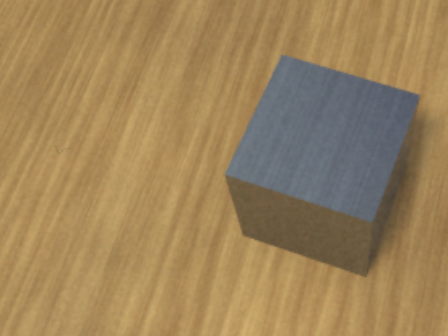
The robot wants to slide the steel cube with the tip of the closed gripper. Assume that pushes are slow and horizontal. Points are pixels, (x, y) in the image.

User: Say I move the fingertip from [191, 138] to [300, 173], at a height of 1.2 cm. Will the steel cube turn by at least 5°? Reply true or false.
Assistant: false
